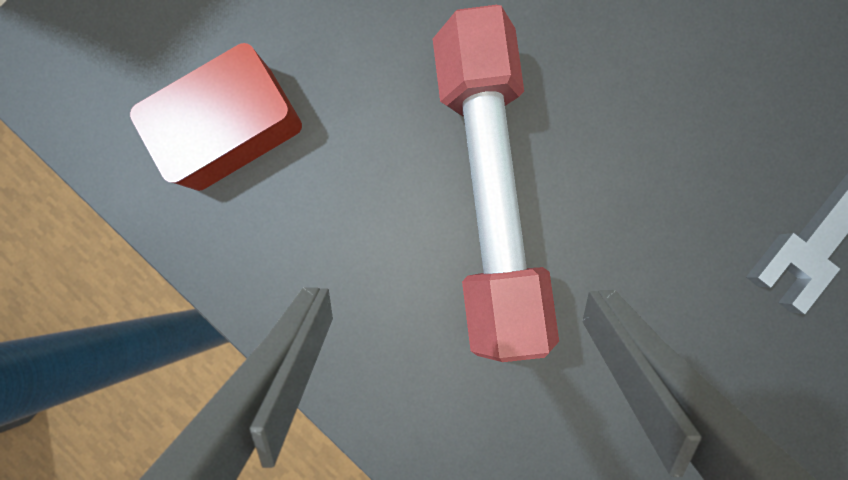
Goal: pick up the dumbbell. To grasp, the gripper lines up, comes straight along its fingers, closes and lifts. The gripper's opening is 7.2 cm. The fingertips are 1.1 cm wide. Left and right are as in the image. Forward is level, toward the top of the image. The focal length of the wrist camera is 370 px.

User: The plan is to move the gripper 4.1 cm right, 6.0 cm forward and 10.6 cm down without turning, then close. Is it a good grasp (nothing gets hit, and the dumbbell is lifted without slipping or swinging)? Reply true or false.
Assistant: true

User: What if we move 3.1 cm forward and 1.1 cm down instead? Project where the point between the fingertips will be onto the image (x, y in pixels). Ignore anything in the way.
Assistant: [454, 204]

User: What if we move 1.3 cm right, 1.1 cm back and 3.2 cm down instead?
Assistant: [488, 326]

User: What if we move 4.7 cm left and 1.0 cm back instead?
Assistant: [291, 339]

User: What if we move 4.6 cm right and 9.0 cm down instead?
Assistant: [534, 287]

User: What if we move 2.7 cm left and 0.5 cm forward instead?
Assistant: [361, 285]

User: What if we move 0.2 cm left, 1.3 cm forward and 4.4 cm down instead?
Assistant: [445, 261]

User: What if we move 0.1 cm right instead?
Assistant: [461, 304]

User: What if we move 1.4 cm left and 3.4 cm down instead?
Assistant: [414, 295]
